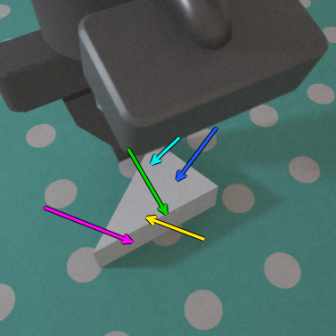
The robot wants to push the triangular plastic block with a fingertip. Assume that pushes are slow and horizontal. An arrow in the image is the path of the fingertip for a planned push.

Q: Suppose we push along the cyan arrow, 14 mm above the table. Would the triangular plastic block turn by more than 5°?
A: Yes
